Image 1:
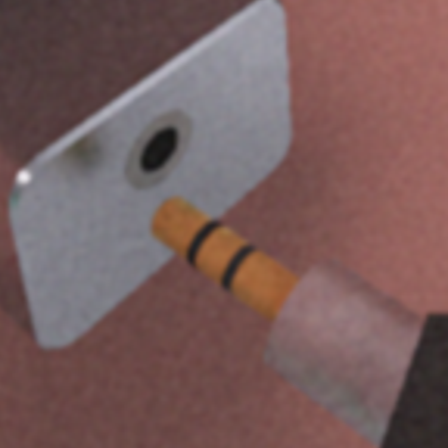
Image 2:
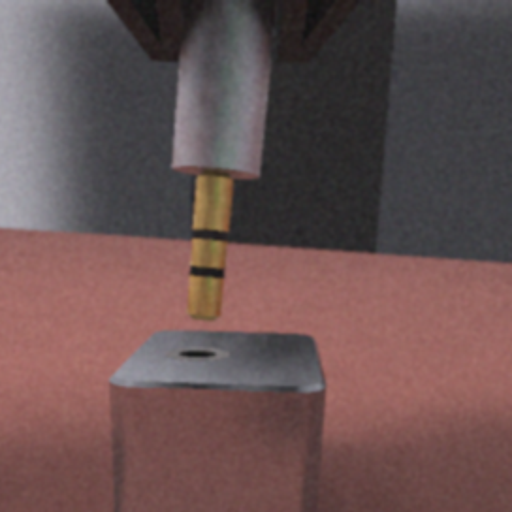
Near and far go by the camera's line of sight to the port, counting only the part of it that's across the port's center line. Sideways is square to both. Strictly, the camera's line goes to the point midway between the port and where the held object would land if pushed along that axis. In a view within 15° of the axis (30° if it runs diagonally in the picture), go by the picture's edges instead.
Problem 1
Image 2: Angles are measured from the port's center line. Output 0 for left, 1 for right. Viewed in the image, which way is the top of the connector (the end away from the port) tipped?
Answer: 1
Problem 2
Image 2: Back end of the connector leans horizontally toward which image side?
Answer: Right
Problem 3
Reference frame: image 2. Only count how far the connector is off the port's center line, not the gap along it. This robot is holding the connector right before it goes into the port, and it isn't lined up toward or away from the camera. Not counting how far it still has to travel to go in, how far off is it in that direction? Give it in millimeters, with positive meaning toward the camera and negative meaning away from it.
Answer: +3.7 mm
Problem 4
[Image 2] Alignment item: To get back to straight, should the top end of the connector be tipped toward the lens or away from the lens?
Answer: The top end should be tipped 4° toward the lens.
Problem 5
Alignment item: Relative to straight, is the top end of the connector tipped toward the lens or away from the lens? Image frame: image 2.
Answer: The top end is tipped 4° away from the lens.
